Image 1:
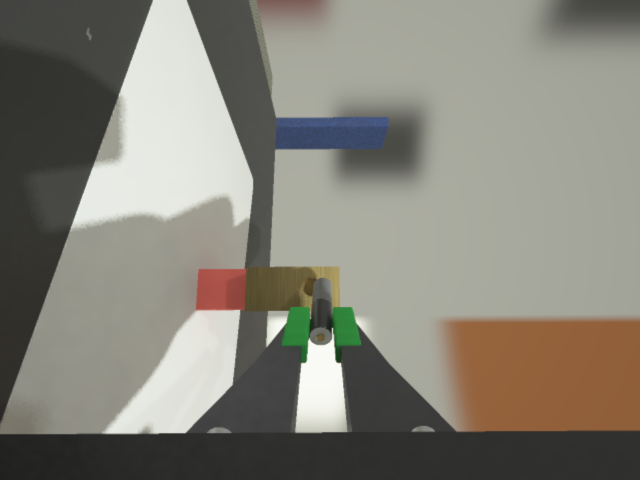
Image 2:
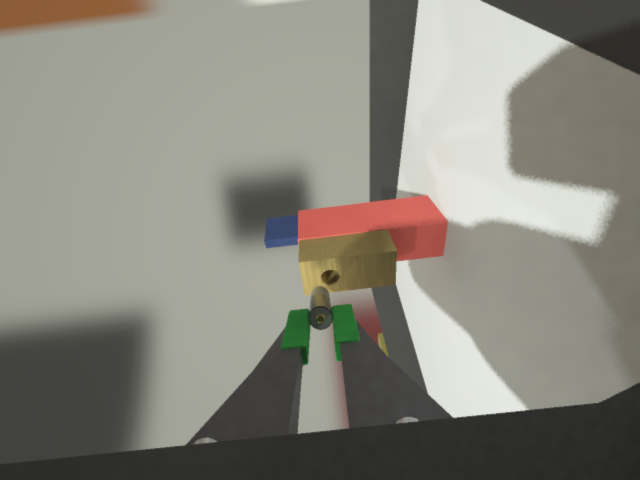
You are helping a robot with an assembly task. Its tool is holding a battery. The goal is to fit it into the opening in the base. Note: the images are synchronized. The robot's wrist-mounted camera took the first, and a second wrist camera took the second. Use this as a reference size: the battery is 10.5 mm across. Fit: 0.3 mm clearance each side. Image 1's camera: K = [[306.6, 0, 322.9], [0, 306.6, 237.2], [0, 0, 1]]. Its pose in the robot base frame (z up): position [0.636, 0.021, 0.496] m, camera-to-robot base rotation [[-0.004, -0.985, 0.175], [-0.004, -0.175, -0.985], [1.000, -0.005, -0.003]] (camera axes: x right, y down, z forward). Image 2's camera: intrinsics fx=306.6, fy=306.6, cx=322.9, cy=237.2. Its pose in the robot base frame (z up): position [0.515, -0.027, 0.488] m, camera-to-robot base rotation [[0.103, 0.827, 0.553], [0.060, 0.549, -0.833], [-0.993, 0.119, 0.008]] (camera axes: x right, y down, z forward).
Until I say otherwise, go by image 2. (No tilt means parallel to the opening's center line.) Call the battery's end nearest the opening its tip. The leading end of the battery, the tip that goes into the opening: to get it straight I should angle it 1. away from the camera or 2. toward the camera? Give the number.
2

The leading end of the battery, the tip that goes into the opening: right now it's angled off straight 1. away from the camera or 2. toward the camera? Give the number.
1
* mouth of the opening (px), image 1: [311, 286]
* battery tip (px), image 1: [322, 285]
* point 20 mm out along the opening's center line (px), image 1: [309, 286]
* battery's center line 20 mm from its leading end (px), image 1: [321, 305]
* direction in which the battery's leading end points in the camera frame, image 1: [0.02, -0.36, 0.93]
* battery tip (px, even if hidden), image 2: [320, 295]
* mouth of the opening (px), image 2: [330, 277]
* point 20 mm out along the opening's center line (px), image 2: [333, 301]
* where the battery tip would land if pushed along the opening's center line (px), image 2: [319, 279]
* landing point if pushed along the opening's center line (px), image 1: [322, 285]

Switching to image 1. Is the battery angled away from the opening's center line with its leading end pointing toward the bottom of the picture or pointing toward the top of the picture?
up

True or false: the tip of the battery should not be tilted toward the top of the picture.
True
